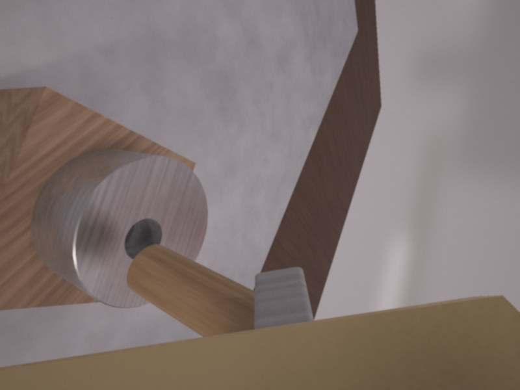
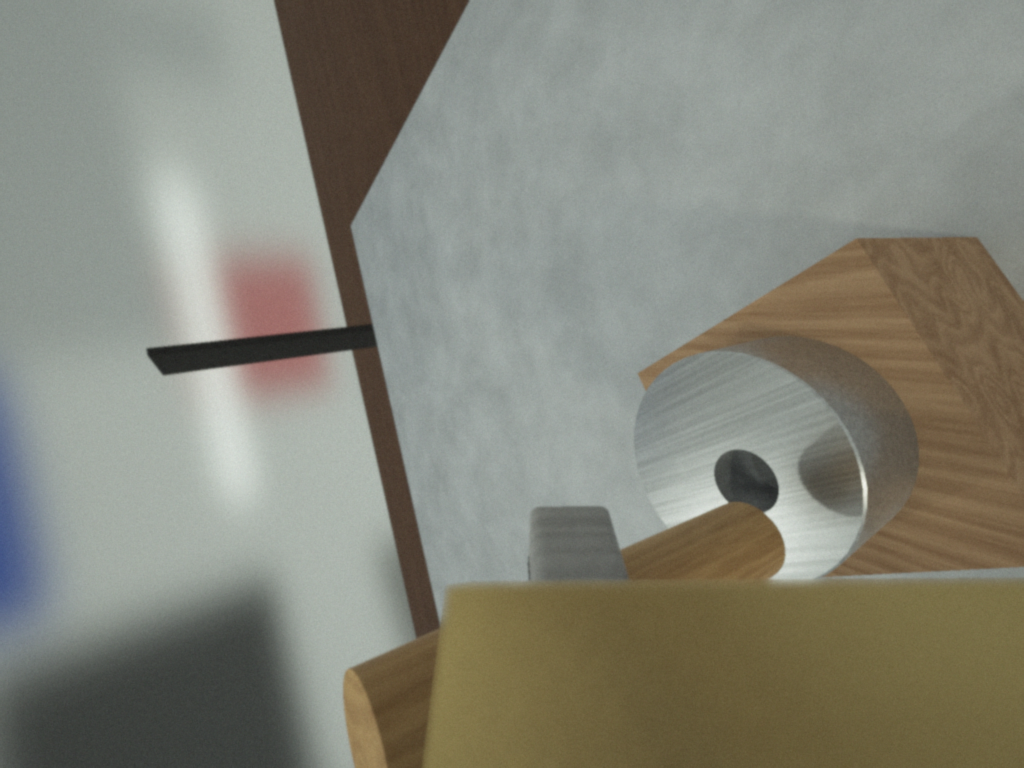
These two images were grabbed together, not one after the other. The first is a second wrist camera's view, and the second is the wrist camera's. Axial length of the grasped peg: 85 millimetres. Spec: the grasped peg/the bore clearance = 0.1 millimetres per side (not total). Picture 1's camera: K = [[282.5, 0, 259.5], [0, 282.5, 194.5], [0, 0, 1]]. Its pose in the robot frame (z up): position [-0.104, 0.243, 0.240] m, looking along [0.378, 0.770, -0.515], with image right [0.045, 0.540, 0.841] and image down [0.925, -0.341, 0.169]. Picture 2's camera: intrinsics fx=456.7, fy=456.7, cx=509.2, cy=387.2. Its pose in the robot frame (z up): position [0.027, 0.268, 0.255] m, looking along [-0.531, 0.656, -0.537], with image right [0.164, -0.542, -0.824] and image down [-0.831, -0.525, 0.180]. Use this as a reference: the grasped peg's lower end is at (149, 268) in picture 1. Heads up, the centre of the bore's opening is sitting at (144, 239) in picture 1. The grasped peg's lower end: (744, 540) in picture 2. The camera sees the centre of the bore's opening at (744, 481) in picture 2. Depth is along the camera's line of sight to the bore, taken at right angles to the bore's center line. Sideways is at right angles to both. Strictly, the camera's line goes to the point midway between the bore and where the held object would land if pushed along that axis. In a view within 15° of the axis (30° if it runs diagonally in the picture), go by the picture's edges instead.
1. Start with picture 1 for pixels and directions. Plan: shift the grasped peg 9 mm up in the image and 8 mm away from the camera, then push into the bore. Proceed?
Not yet. Tilt the grasped peg's rear end 3 degrees up in the image and 5 degrees towards the camera, pivoting on its tip. Then make that move, and push it straight in.
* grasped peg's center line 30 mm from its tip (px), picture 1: (218, 307)
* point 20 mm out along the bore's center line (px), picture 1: (178, 253)
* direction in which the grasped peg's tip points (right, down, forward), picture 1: [-0.85, -0.26, 0.46]
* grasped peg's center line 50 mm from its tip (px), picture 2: (584, 628)
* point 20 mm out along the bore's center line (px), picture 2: (698, 506)
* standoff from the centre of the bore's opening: 18 mm
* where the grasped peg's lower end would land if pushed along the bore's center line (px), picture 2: (785, 513)
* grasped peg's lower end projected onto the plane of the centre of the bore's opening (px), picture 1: (117, 253)
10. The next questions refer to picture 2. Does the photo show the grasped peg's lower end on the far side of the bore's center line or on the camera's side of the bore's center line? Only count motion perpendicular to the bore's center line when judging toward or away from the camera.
camera's side
